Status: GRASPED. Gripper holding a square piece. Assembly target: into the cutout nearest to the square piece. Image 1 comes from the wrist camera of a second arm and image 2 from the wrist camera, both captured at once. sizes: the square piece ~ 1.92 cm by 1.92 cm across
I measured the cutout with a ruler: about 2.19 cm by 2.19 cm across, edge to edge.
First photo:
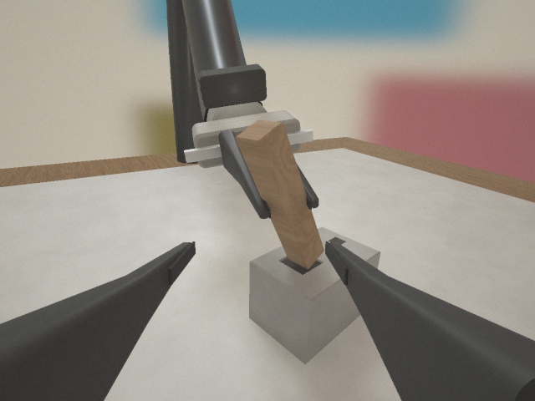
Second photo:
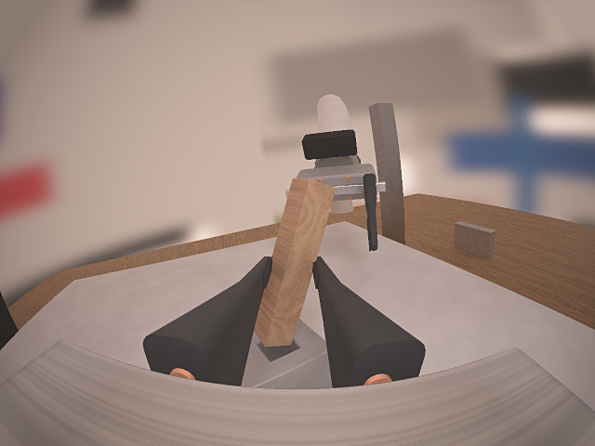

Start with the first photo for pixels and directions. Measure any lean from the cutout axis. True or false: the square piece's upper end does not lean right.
true
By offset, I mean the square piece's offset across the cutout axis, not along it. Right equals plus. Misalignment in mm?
3 mm
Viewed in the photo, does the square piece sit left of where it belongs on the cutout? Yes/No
No
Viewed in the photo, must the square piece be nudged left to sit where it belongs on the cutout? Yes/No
Yes
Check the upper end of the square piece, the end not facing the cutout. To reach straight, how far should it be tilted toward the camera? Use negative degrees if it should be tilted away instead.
-20°
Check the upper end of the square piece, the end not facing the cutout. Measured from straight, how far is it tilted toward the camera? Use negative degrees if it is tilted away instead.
20°
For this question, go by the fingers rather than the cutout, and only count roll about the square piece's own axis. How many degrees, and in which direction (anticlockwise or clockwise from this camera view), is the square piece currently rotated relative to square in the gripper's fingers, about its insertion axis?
31°, anticlockwise
